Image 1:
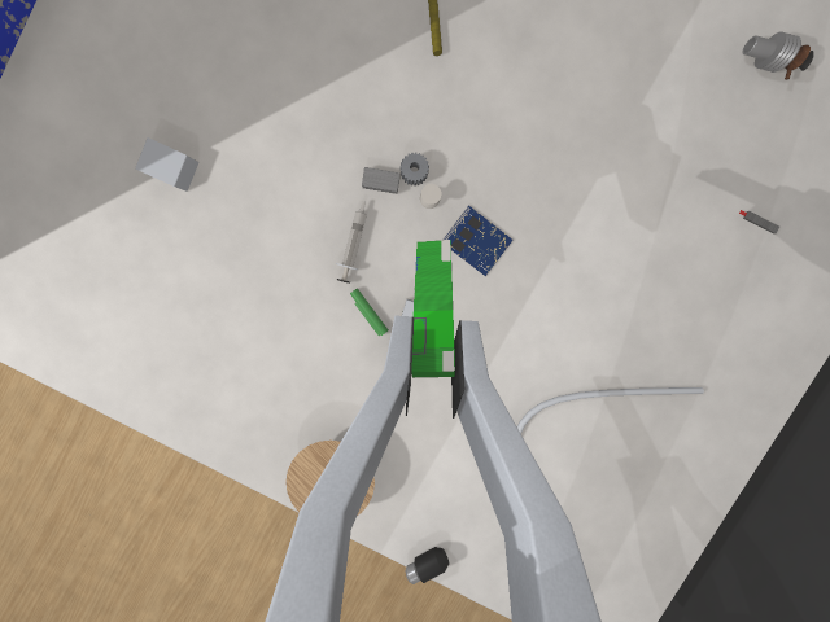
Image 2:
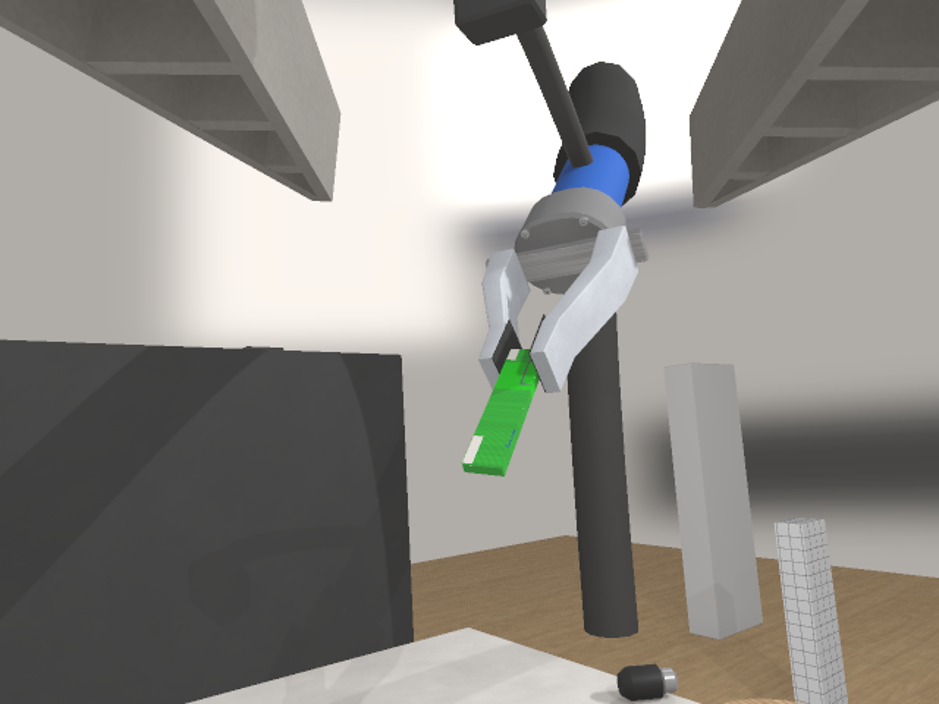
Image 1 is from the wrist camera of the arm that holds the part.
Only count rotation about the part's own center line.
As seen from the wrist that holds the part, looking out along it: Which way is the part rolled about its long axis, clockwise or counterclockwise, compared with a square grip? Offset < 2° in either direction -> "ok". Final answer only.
Counterclockwise
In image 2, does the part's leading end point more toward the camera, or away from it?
Toward
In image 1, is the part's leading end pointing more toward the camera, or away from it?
Away
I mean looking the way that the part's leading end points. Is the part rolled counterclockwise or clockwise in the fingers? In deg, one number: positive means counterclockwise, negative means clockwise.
+11
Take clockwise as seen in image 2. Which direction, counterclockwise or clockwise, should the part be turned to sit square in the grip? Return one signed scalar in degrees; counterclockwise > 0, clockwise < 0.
+11
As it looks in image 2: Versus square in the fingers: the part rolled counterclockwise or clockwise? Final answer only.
Clockwise
